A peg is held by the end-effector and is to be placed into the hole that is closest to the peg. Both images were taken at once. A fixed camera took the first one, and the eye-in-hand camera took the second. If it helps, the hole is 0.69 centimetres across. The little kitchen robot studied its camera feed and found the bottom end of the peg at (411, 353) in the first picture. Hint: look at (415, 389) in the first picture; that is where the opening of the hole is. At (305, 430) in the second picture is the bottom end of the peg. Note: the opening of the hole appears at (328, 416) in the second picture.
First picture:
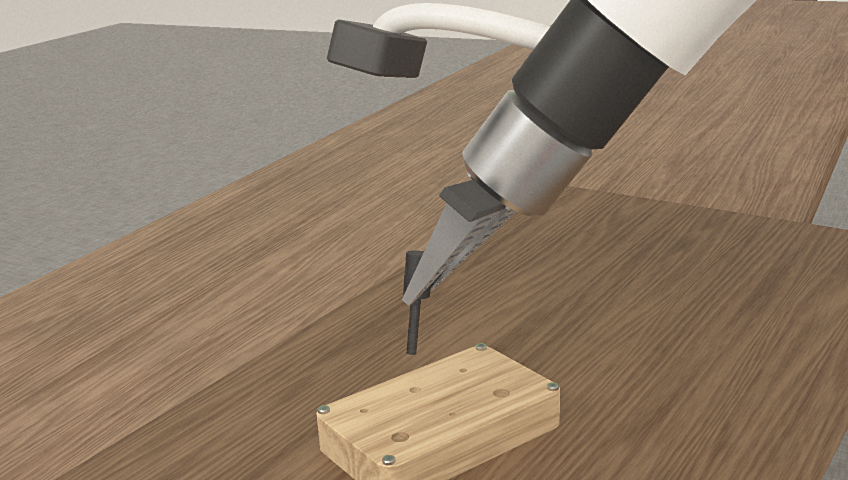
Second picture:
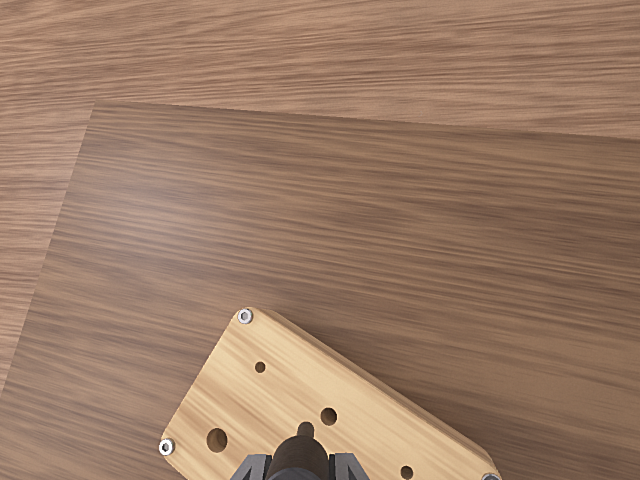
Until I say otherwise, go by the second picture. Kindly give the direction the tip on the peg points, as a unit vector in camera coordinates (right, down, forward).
[0.01, 0.17, 0.98]

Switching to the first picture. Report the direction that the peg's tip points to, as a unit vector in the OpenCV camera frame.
[-0.08, 0.98, 0.18]

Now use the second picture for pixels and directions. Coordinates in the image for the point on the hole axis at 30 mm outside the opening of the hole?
(309, 433)

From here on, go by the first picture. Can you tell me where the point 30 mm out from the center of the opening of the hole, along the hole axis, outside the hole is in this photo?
(412, 343)

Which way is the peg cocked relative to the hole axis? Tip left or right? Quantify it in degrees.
8° left

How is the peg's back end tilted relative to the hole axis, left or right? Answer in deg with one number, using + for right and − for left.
8

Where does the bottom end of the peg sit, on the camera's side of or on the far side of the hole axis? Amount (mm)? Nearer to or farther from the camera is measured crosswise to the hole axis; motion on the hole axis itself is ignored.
2.3 mm to the camera's side

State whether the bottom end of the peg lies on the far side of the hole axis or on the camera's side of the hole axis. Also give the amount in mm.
2.3 mm to the camera's side

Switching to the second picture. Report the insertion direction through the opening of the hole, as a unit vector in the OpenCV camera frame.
[0.23, 0.21, 0.95]

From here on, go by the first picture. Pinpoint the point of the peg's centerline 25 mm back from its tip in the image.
(414, 310)

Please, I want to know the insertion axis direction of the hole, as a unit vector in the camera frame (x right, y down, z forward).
[0.05, 0.93, 0.37]

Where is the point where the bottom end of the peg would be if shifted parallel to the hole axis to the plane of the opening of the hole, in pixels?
(413, 392)

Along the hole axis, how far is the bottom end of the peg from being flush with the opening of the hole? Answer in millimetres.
25.0 mm

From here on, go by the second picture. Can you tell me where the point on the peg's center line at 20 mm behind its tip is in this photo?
(303, 448)

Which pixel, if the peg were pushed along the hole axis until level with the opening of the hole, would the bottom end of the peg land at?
(322, 416)

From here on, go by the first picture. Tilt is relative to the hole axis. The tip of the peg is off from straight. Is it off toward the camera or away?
toward

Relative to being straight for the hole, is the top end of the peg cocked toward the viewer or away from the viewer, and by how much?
Away from the viewer, 11°

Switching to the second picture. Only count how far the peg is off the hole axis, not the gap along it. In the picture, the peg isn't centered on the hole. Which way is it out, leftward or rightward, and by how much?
Leftward, 2.5 mm

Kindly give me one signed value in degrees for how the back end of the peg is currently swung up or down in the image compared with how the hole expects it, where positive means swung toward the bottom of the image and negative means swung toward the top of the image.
+3°
